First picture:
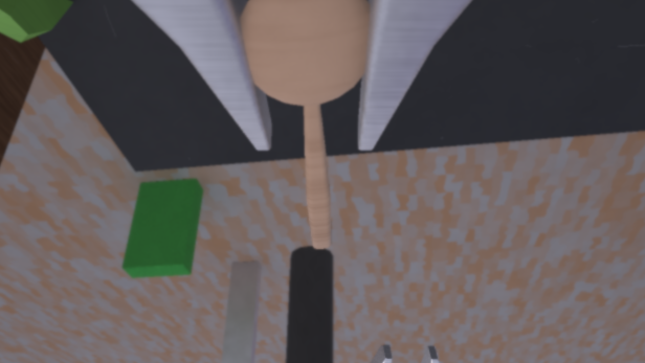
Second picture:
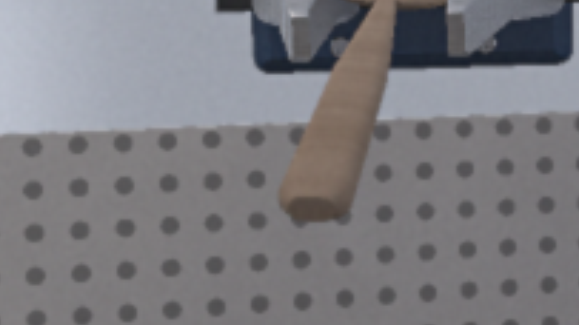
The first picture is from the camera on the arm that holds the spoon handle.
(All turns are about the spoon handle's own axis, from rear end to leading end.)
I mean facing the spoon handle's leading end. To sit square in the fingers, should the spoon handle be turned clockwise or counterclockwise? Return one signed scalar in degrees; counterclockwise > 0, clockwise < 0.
+6.5
